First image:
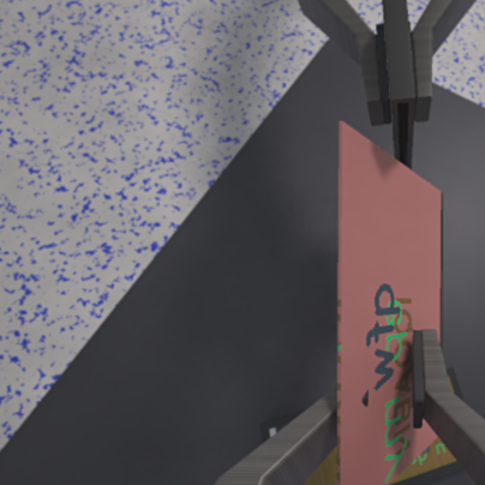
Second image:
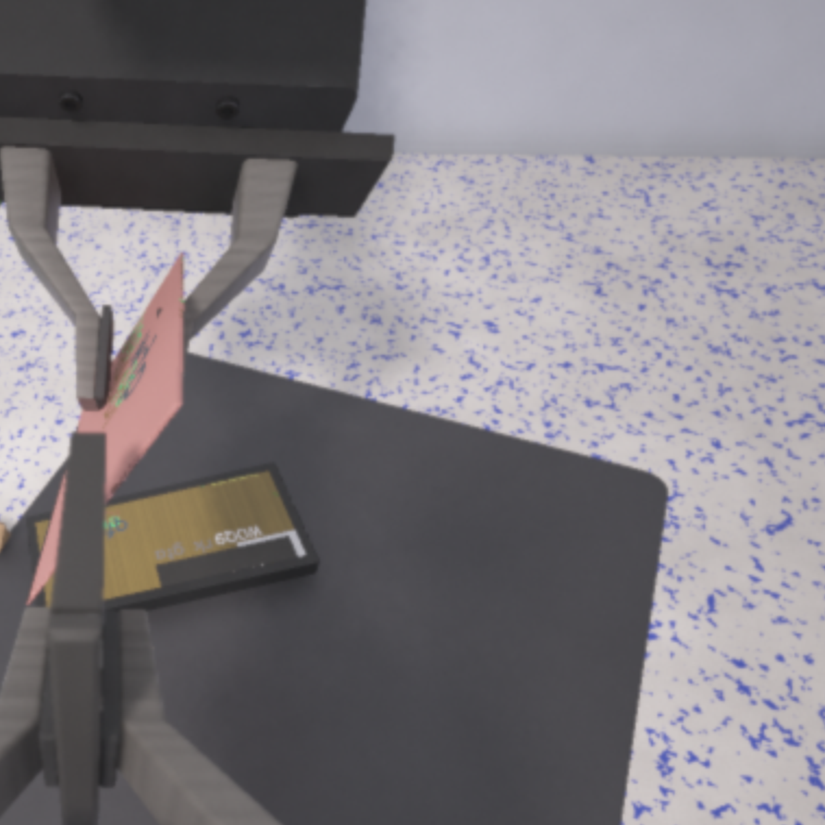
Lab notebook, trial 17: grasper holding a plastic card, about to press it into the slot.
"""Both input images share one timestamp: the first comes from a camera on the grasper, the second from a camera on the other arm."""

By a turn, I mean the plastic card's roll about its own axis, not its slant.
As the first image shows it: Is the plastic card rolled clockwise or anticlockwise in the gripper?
anticlockwise

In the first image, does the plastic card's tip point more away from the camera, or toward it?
away

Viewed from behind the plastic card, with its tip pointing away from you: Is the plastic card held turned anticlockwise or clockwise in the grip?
anticlockwise

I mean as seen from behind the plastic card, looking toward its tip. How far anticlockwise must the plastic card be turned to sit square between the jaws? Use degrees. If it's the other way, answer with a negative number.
-30

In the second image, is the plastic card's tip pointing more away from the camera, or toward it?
toward
